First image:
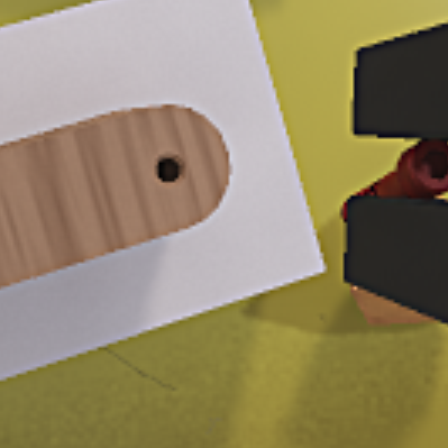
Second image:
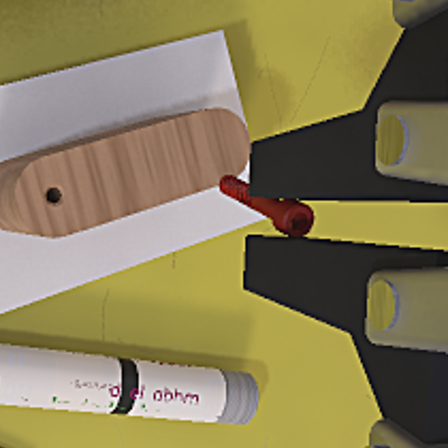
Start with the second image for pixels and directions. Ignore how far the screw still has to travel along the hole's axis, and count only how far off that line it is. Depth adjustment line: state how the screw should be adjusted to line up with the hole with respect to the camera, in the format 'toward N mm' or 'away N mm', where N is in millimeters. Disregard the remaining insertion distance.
away 0.8 mm
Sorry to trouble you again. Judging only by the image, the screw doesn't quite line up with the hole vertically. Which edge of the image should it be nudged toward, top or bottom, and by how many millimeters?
Bottom, 2.2 mm
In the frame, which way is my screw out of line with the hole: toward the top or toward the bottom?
top
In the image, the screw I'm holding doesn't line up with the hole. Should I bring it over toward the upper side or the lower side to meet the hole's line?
lower
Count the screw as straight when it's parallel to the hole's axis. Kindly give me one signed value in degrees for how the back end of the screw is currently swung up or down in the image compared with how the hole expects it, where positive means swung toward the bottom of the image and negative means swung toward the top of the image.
+14°
